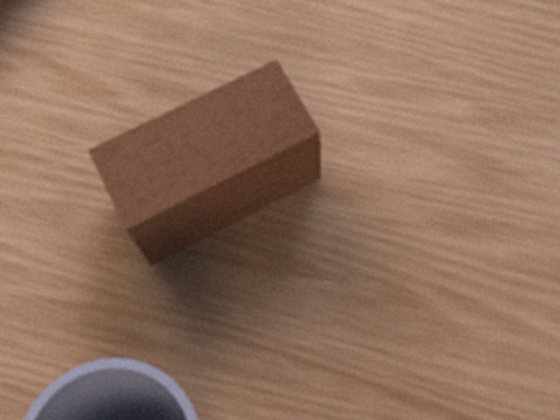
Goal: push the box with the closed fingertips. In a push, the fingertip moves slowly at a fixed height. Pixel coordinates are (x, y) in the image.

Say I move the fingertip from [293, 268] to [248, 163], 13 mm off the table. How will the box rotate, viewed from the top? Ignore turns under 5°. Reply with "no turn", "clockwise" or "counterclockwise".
counterclockwise
